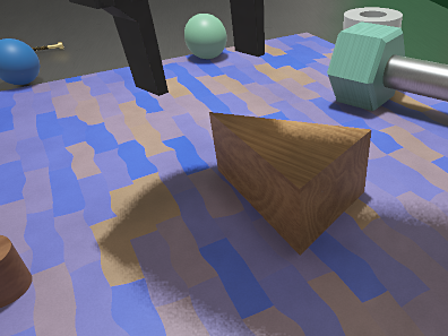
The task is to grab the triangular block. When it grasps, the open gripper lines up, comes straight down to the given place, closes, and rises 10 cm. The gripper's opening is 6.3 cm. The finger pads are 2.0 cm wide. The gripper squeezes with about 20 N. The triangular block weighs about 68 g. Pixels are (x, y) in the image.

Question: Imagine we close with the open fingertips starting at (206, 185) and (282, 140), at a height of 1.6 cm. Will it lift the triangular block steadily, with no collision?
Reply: Yes
